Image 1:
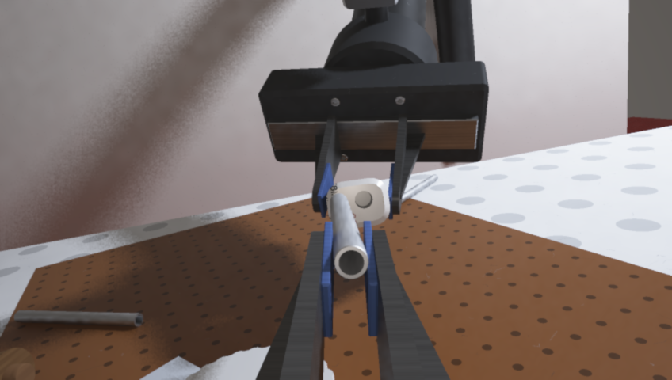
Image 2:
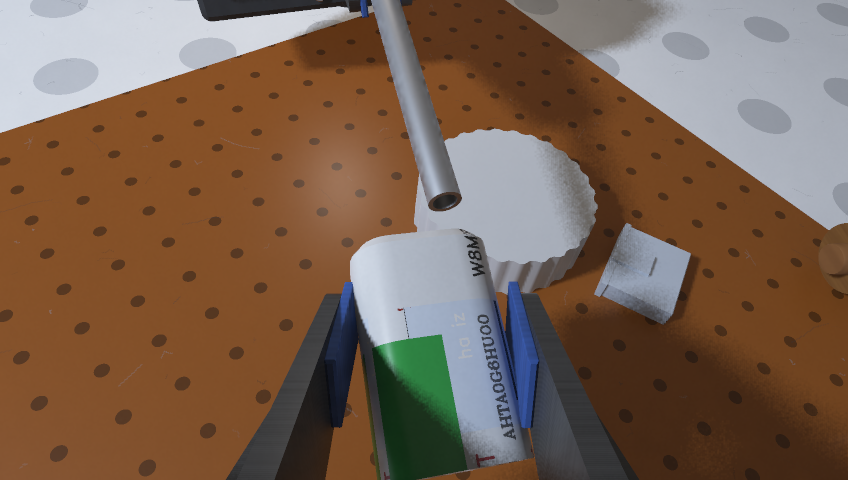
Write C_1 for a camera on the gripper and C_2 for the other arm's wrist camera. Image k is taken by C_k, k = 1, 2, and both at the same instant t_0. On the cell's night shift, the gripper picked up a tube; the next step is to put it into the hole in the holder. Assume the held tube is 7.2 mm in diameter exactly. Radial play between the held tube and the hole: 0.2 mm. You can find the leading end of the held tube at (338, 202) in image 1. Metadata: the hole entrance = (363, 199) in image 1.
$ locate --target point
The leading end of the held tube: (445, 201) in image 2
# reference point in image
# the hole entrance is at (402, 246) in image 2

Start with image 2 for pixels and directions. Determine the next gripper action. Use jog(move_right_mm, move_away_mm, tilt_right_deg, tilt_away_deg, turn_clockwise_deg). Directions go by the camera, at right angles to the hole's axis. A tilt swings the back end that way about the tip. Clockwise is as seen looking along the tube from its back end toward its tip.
jog(-10.2, -1.5, 4, -5, 0)
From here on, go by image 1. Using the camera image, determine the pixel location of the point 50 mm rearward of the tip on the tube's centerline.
(343, 225)
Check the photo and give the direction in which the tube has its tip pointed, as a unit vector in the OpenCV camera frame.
[-0.02, -0.11, 0.99]
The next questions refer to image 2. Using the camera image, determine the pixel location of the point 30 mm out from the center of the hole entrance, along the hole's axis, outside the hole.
(380, 122)
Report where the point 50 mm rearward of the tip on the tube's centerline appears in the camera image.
(395, 35)
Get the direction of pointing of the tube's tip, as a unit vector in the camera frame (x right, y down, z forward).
[0.23, 0.85, -0.47]
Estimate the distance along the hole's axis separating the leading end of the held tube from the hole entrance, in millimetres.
8.7 mm
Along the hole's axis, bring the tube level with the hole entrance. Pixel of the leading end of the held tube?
(453, 240)
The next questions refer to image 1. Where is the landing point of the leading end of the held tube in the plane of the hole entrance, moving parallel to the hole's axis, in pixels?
(339, 201)
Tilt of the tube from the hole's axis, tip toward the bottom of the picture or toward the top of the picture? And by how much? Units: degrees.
up, 5°
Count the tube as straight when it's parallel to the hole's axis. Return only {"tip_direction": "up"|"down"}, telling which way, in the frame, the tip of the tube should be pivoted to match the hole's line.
{"tip_direction": "down"}
